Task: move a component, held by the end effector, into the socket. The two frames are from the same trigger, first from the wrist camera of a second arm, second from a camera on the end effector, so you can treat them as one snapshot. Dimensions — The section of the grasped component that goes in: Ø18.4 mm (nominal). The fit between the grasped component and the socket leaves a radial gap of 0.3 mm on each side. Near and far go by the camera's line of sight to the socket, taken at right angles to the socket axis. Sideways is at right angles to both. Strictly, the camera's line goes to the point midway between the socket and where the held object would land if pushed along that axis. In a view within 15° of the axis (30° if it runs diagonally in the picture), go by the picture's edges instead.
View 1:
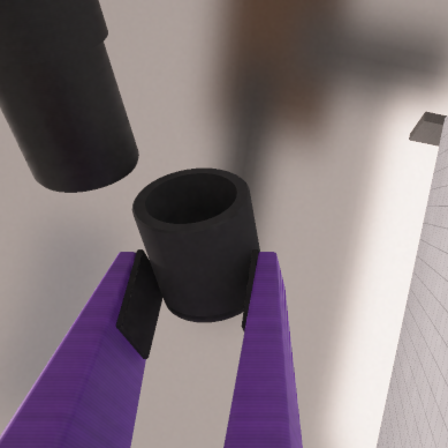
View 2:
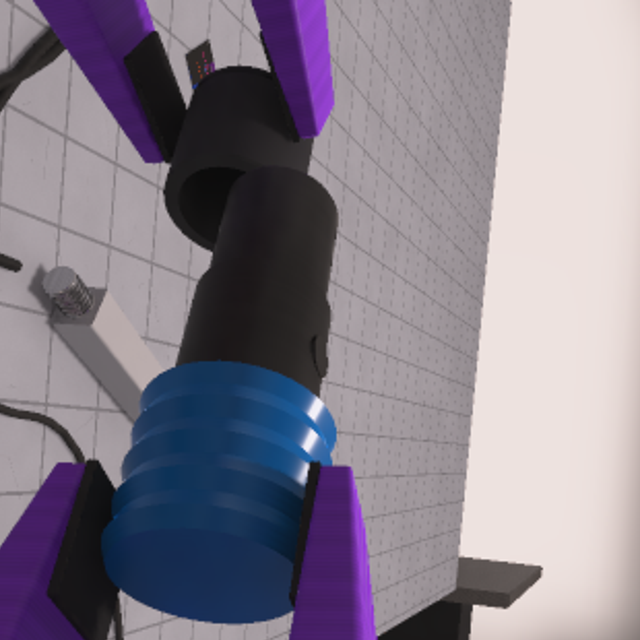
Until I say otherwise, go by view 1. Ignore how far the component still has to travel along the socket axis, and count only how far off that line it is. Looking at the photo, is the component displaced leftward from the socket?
Yes

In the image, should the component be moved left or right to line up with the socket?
Right

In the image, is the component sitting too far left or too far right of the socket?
Left
